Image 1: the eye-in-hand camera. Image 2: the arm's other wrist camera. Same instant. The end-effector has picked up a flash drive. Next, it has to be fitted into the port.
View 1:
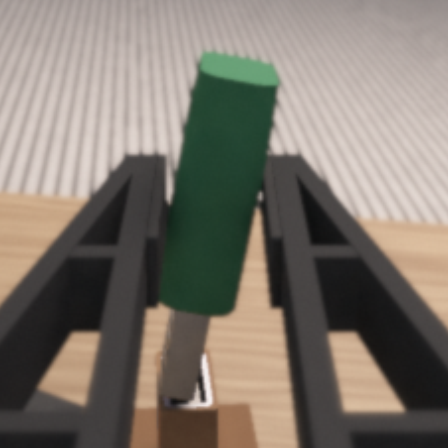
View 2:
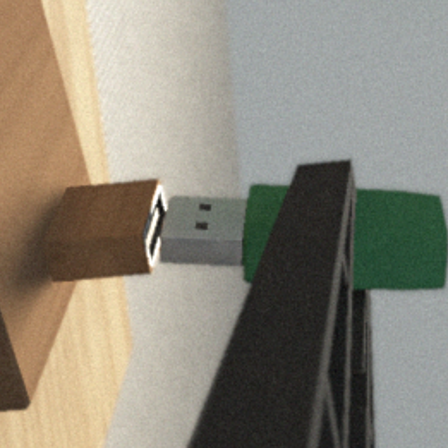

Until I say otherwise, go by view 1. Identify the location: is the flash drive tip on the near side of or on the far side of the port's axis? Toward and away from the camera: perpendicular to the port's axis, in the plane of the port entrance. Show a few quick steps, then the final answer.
View 1: tip at (177, 376), port at (185, 378)
View 2: tip at (164, 228), port at (155, 224)
Let g be the gap along the axis, d the offset away from view 1's camera, and s the offset to the right in view 1
s ≈ -1.1 mm
In view 1 it looks 0.3 mm out along the axis: 0.86 g + 0.51 d = 0.3
In view 2 it looks 0.6 mm across the axis (down is positive): -0.53 d + 0.85 s = 0.6
Solving: g = 2.1 mm, d = -2.9 mm
So: Near side

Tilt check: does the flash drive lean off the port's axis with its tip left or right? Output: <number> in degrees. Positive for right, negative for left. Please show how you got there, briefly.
Tip at (177, 376)
30 mm back along its center line: (222, 152)
If it were straight, that would be at (174, 153)
The difference has a component of 47.5 px right
At about 8.3 px/mm, that's 47.5 / 8.3 = 5.7 mm
Its tail end leans asin(5.7 / 30) = 11° that way, so its tip points left
So: -11

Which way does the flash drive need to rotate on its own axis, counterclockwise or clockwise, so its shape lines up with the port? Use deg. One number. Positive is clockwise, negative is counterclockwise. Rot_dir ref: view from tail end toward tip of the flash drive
-5

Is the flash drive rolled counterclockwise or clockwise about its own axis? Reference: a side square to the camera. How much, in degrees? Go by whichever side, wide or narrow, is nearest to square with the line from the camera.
4 degrees counterclockwise

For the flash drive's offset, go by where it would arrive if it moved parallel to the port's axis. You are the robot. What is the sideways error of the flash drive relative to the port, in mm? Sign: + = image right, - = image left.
-1.1 mm

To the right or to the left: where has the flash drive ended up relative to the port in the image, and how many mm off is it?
To the left, 1.1 mm

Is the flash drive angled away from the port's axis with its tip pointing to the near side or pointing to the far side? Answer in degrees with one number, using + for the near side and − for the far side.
3

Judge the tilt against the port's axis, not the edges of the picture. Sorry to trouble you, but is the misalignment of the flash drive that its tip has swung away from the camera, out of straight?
No
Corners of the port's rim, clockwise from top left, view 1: (165, 355), (200, 354), (207, 403), (169, 405)
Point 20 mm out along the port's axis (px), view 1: (184, 236)
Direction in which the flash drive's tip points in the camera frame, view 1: [-0.19, 0.96, 0.21]
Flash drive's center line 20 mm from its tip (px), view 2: (300, 234)
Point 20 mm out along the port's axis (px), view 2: (286, 212)
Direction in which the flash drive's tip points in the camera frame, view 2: [-1.00, -0.04, 0.01]
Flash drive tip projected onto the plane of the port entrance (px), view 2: (150, 229)
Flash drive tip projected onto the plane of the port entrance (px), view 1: (177, 391)
